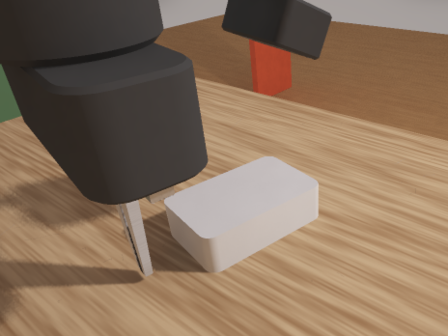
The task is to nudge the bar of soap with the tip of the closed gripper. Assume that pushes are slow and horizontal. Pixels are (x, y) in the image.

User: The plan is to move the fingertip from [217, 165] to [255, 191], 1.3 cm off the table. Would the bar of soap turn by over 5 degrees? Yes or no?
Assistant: Yes
